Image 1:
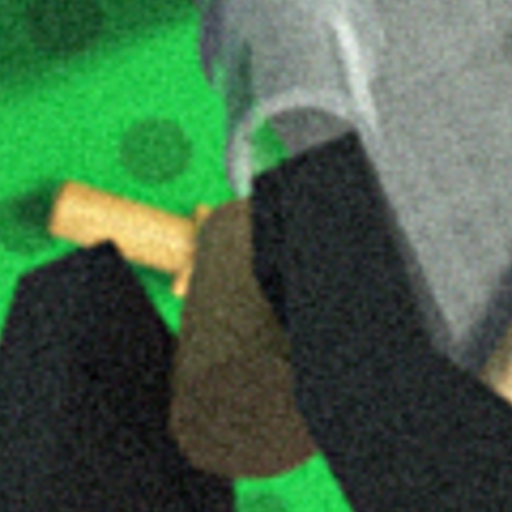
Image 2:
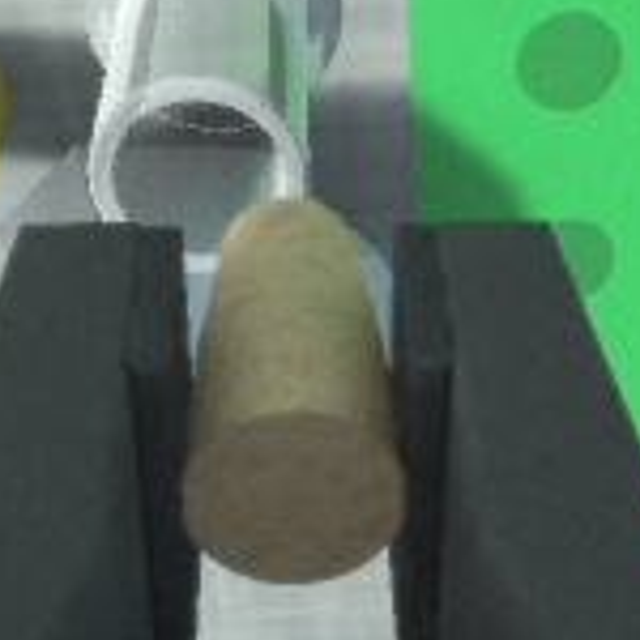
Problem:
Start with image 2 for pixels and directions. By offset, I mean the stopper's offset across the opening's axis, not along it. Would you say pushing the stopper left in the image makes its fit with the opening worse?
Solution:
No

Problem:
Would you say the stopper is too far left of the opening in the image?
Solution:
No

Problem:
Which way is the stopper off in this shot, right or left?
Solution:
It's off to the right.
